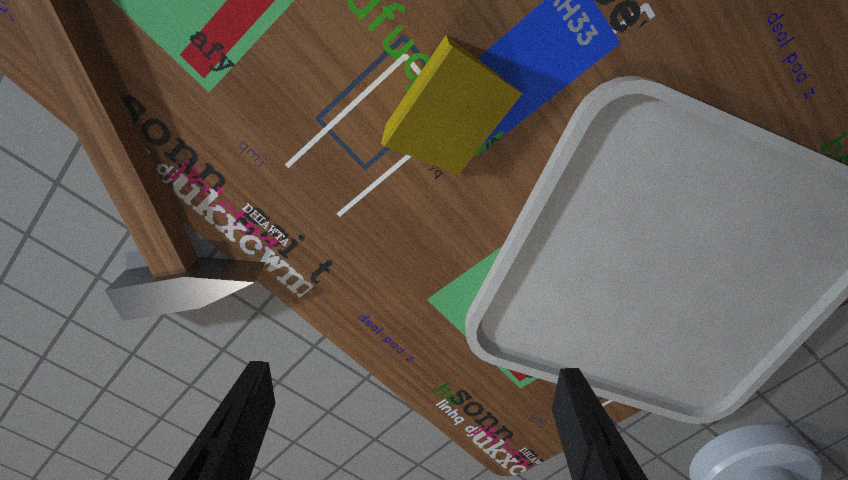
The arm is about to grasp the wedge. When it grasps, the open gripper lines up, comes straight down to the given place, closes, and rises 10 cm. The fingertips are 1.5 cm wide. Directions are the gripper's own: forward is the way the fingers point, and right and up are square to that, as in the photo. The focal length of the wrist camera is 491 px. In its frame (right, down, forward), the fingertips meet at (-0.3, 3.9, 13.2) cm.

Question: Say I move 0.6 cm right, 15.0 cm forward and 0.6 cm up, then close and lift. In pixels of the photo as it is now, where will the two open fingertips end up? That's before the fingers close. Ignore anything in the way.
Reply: (358, 167) and (501, 171)

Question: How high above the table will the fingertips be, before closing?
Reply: 1.4 cm

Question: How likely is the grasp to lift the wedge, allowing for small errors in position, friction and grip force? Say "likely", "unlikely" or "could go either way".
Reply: unlikely

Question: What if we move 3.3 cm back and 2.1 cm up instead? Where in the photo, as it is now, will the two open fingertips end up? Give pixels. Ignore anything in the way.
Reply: (211, 428) and (613, 436)
